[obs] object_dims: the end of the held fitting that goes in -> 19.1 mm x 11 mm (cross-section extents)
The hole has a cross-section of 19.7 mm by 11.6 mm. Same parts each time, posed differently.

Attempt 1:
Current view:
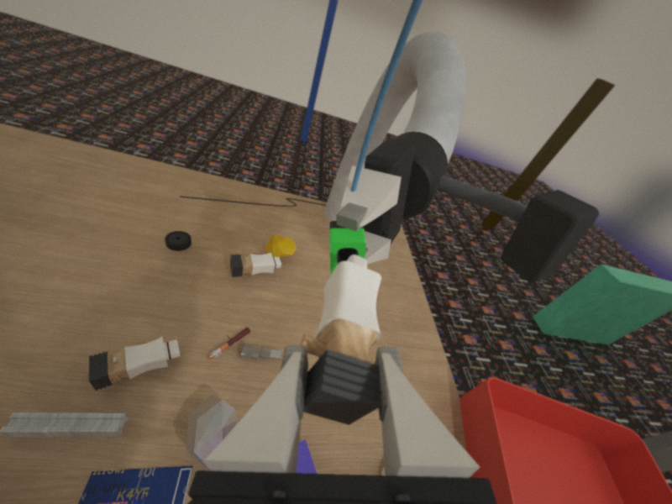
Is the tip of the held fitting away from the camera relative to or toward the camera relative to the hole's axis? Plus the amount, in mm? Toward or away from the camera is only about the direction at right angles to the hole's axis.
toward, 10.3 mm
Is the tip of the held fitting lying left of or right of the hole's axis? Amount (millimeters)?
right, 3.5 mm
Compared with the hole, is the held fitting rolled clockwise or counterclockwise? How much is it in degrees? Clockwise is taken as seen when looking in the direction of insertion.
clockwise, 23 degrees

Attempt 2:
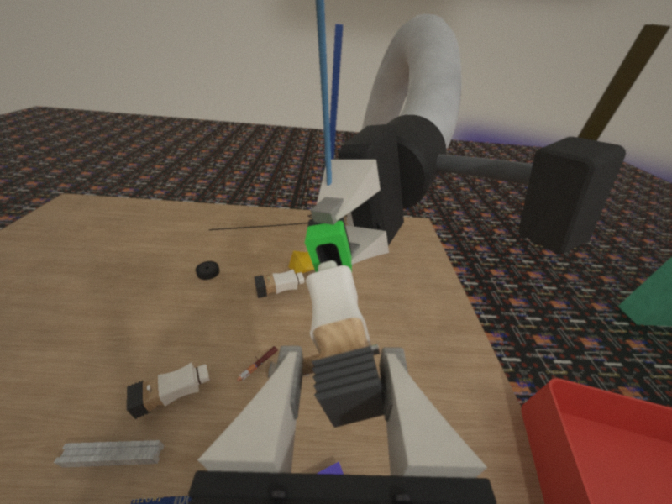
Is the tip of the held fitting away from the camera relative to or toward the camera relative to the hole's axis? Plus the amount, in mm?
away, 5.7 mm
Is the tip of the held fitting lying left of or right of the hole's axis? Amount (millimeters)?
right, 0.9 mm
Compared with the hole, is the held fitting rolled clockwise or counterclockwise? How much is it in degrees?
0 degrees

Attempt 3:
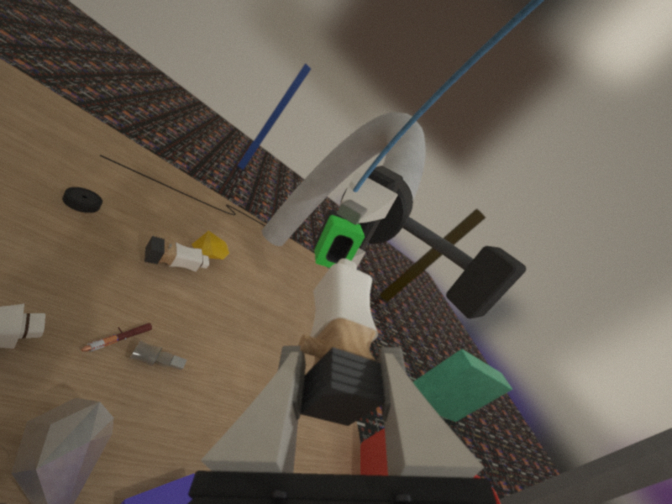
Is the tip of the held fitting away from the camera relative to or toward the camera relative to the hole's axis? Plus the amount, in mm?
away, 1.8 mm
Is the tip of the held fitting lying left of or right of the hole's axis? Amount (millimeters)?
left, 1.2 mm
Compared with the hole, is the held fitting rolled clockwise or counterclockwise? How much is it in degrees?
clockwise, 5 degrees

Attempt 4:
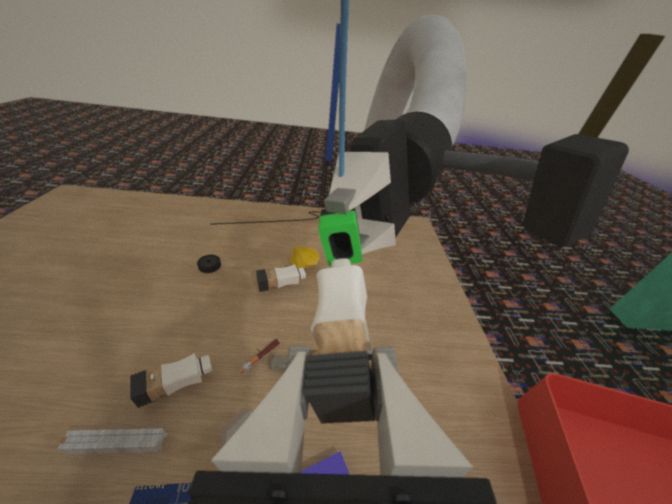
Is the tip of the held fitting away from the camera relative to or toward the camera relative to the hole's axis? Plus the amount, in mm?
away, 6.6 mm
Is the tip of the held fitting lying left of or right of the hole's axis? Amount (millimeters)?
right, 1.1 mm
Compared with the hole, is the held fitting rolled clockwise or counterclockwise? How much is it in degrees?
clockwise, 1 degree

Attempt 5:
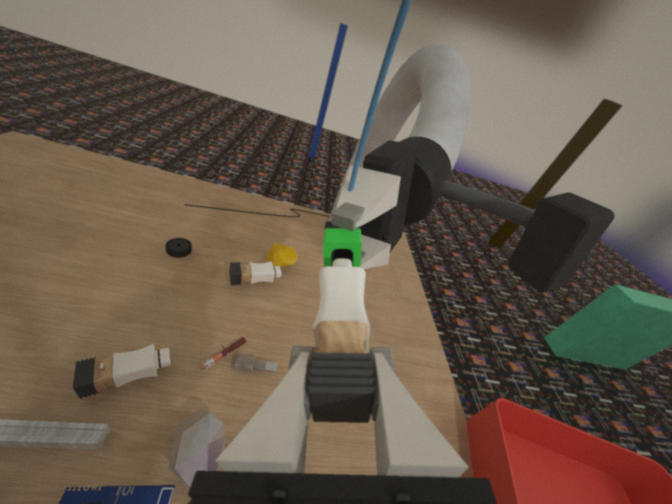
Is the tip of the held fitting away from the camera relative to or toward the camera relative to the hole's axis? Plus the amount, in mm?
0.0 mm
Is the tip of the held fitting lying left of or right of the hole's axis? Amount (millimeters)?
0.0 mm
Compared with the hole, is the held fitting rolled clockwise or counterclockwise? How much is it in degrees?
0 degrees

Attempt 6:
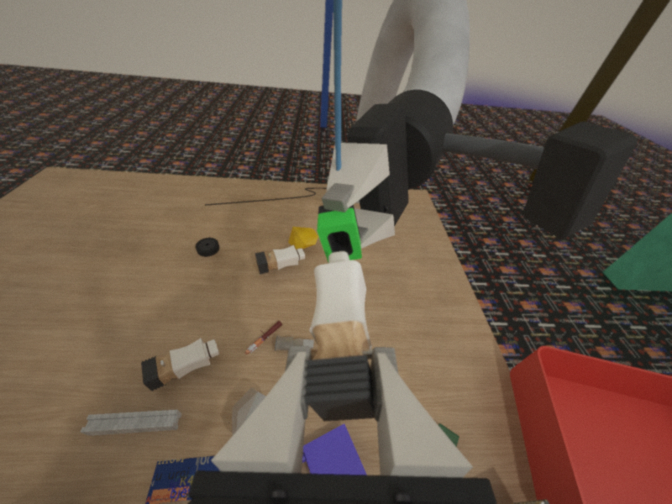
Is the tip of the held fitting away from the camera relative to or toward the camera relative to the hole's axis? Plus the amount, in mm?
0.0 mm
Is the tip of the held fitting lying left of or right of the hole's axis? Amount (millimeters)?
0.0 mm
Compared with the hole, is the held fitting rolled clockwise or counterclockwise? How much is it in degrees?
0 degrees

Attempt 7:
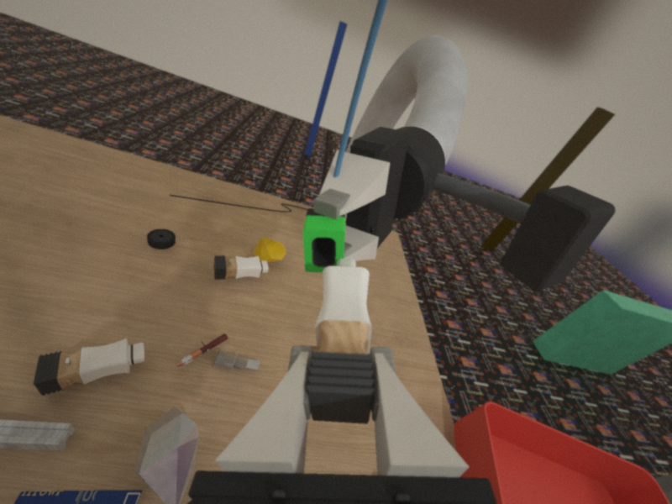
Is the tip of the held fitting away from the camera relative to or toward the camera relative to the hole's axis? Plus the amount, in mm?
away, 12.4 mm
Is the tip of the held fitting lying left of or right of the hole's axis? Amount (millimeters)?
right, 13.4 mm
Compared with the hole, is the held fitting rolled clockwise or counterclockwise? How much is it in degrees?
counterclockwise, 2 degrees

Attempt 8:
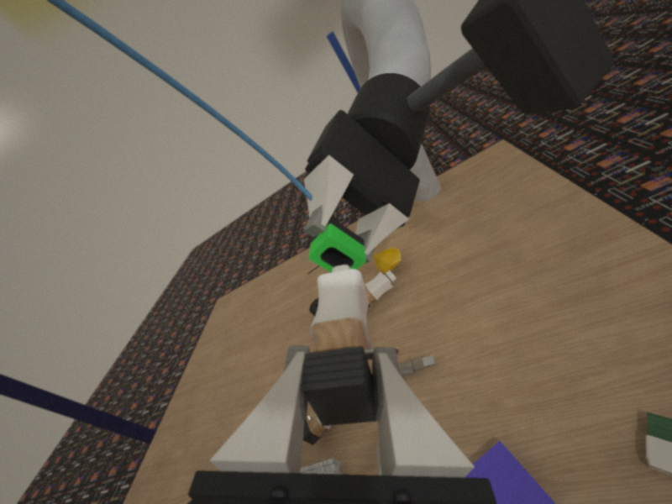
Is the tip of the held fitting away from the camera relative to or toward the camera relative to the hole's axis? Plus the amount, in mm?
away, 1.8 mm
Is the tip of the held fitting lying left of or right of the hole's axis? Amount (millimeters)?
right, 4.3 mm
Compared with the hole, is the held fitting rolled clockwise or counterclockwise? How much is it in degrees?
clockwise, 36 degrees
